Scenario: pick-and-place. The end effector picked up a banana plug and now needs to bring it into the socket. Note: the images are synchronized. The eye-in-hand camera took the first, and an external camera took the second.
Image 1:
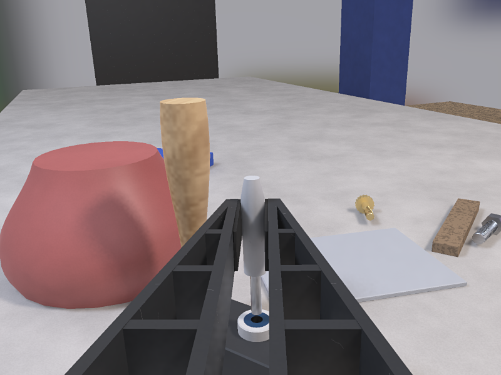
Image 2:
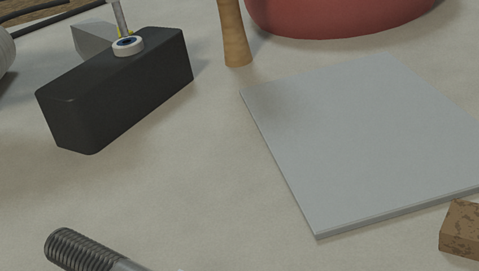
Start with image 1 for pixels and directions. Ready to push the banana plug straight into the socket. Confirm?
Yes. It's lined up and straight, so push it straight in.
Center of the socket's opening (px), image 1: (256, 319)
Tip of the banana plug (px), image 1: (256, 313)
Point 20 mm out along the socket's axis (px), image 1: (255, 273)
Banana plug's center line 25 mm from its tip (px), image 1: (254, 254)
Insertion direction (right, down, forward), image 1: [0.03, 0.95, 0.32]
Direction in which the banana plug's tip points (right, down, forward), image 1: [0.03, 0.95, 0.31]
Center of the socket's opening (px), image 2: (126, 41)
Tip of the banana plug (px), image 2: (125, 36)
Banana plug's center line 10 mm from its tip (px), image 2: (119, 16)
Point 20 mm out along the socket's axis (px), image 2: (114, 1)
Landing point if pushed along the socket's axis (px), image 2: (127, 41)
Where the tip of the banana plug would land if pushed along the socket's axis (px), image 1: (256, 319)
